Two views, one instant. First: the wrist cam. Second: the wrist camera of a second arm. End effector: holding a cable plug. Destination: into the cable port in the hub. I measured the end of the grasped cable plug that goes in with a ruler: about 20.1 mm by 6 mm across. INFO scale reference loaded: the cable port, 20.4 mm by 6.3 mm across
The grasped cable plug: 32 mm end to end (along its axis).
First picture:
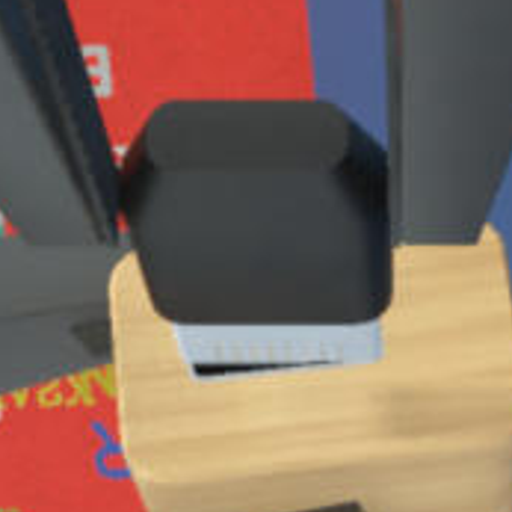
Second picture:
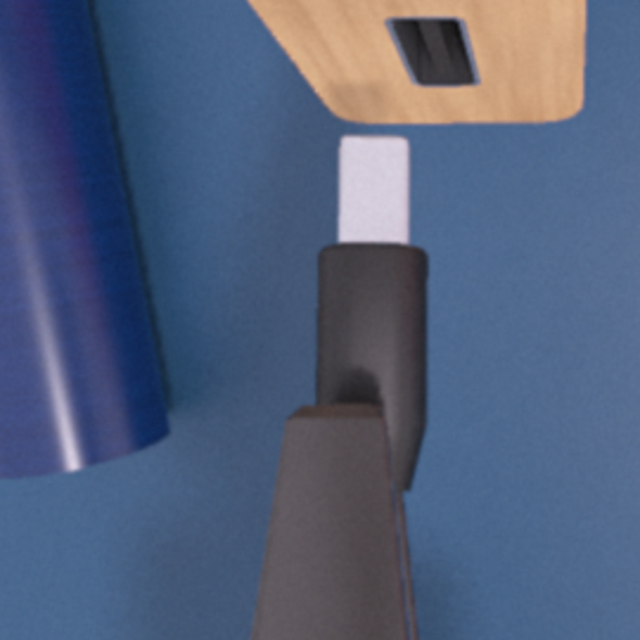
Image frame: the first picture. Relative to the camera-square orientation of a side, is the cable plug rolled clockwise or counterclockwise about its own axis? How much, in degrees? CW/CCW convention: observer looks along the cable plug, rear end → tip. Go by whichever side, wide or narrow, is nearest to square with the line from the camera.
10 deg clockwise
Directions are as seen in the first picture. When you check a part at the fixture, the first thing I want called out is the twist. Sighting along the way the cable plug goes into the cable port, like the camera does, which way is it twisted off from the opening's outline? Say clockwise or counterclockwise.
clockwise
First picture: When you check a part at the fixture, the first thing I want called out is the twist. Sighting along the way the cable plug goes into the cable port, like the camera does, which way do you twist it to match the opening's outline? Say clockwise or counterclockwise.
counterclockwise
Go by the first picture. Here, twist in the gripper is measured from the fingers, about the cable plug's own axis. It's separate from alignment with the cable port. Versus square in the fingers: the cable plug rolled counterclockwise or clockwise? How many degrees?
0 deg
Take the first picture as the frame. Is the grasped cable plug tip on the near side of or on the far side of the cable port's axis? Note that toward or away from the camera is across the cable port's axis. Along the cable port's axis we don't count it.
near side
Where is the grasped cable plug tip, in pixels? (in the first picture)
[281, 336]
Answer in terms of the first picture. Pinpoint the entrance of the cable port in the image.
[284, 342]
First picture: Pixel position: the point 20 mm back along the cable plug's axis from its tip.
[261, 220]
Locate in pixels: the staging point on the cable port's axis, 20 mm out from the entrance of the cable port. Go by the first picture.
[267, 237]
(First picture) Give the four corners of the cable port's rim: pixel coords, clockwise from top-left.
[189, 328], [373, 307], [380, 357], [194, 378]
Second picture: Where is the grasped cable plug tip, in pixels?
[378, 162]
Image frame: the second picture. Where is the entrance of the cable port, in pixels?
[436, 54]
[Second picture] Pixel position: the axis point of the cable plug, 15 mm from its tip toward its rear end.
[376, 313]
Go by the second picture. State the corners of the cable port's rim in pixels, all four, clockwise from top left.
[388, 18], [458, 17], [476, 84], [418, 85]
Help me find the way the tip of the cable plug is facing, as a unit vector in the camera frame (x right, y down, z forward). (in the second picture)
[-0.01, -0.99, 0.13]
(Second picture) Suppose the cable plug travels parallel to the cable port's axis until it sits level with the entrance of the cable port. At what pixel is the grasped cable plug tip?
[379, 55]
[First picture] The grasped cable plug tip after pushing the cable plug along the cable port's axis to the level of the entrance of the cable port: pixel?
[290, 388]
